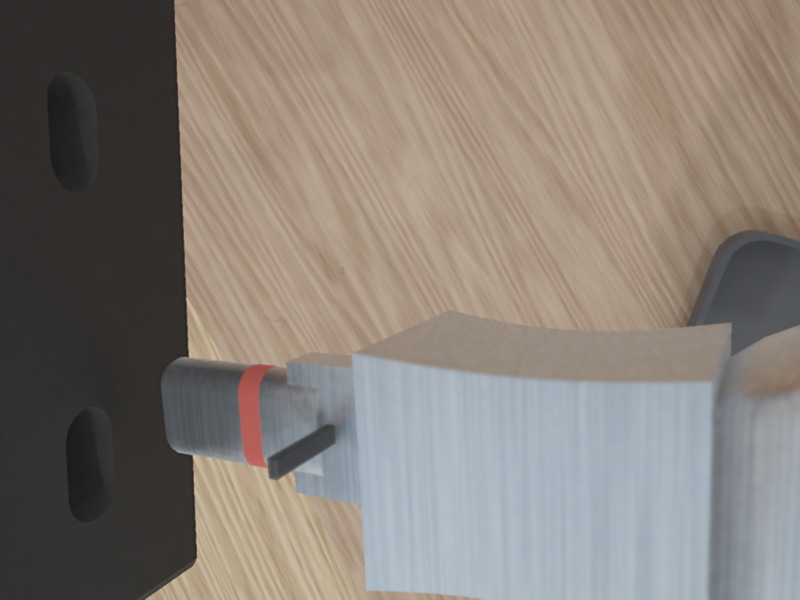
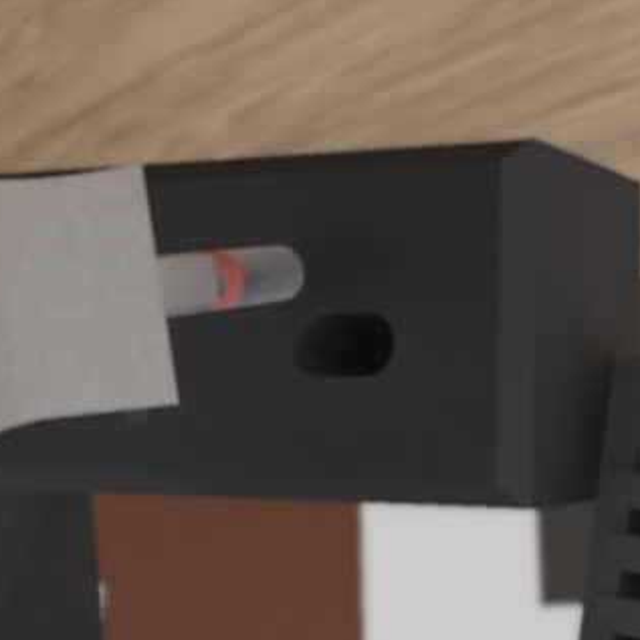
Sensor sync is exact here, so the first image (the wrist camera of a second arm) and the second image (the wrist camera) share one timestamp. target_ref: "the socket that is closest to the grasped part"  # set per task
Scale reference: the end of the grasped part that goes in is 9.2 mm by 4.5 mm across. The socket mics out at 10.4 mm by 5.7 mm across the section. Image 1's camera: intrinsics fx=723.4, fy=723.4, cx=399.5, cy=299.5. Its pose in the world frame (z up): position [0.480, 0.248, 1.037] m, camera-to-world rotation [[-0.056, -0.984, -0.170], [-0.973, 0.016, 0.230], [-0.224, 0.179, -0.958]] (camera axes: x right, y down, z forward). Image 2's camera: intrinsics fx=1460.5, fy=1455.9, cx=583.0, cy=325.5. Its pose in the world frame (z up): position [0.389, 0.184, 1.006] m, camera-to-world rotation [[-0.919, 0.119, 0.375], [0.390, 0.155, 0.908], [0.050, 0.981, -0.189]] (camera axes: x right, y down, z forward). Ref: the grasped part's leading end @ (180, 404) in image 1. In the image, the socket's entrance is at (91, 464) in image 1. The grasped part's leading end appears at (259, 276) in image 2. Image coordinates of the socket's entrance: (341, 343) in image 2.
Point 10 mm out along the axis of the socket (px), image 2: (275, 338)
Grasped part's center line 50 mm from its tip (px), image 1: (773, 485)
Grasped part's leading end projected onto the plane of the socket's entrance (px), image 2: (297, 281)
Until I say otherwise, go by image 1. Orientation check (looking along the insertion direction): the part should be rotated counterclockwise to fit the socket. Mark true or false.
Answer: False
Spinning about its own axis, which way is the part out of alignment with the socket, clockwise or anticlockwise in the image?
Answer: It's out anticlockwise.
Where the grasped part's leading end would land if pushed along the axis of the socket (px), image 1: (130, 401)
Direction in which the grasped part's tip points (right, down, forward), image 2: [0.36, -0.10, 0.93]
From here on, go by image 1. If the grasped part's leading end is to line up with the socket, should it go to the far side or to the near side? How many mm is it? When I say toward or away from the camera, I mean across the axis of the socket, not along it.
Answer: Near side, 4.0 mm
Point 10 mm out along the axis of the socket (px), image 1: (184, 473)
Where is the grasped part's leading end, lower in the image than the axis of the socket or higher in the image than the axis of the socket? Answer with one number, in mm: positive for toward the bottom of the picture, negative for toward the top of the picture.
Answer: -6.0
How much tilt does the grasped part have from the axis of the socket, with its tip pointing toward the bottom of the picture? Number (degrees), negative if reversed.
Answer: -4
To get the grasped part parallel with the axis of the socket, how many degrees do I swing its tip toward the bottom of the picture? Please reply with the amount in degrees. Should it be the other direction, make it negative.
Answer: +4
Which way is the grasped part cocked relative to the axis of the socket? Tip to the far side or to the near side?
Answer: Far side
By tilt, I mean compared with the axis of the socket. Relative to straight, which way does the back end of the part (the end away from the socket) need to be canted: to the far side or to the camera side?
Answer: Far side
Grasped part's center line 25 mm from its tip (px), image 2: (52, 299)
